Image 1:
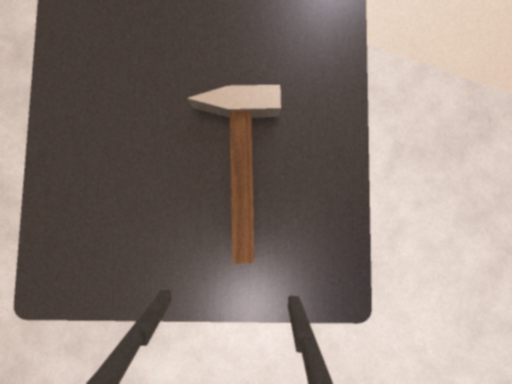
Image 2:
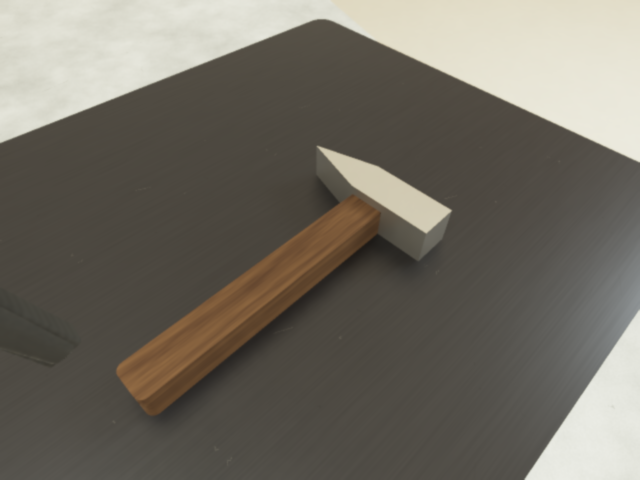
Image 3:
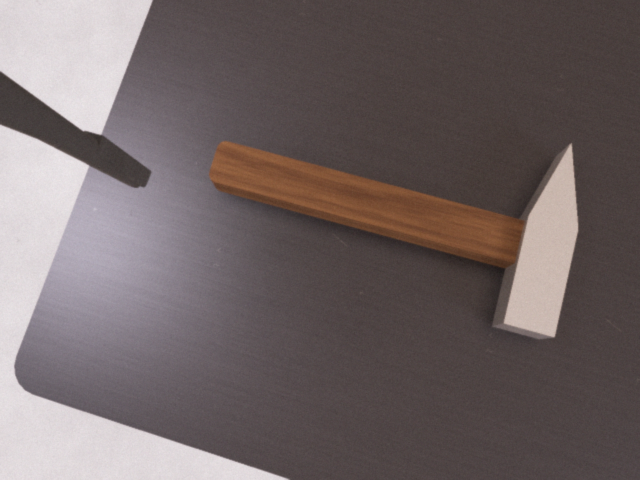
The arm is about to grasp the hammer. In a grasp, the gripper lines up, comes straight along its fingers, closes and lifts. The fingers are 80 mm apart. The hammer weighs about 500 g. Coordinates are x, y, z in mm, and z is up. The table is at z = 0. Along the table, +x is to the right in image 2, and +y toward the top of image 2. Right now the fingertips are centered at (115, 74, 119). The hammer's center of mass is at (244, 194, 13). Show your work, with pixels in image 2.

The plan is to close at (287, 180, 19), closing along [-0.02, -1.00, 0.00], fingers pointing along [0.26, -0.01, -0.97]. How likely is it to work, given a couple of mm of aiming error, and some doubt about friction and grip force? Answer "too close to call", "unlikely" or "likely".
Open fingertips: (455, 272) and (434, 178)
Their height above the table: 19 mm
Way in: clear.
The fingers overlap it by 9 mm from their tips.
They meet a corner or a slope.
That's too steep for friction to hold.
Answer: unlikely
